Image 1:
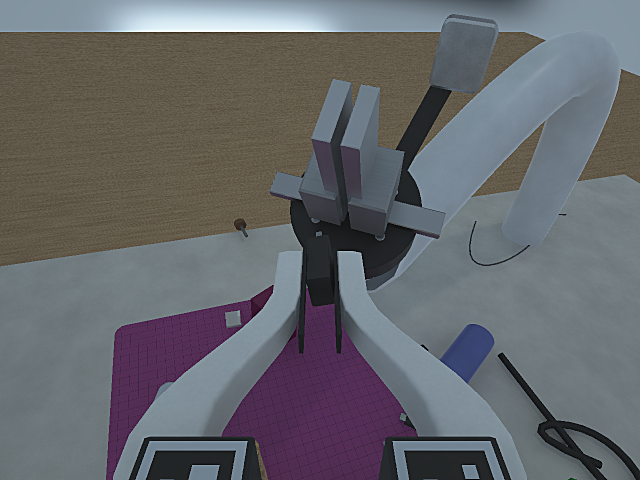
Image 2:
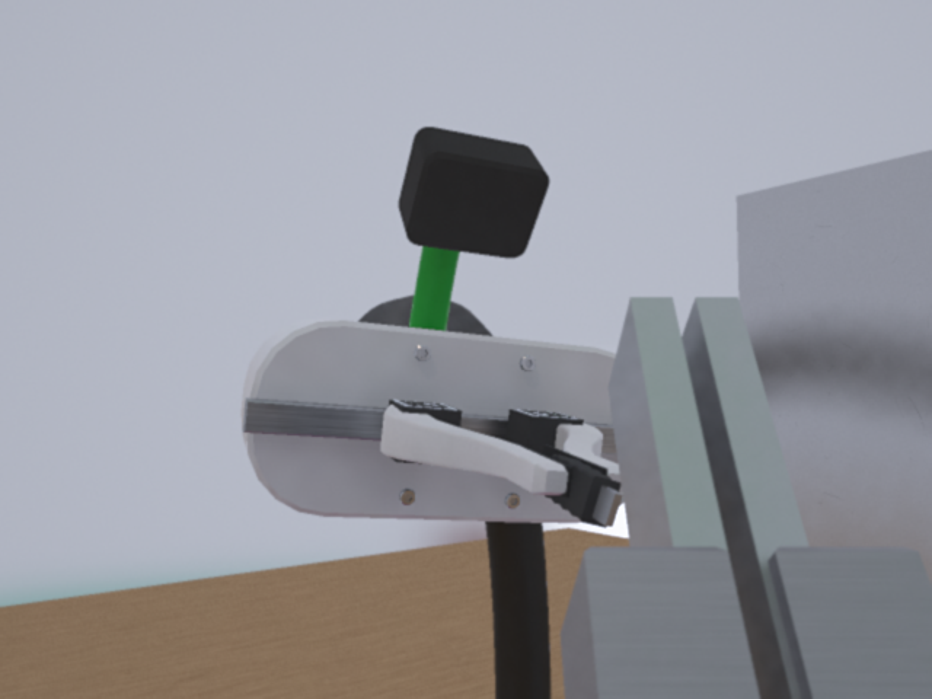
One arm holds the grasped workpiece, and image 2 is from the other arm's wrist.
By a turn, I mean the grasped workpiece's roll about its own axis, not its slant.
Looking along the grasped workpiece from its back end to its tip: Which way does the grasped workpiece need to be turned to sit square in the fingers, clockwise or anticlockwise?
Clockwise
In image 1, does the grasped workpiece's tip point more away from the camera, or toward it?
Away
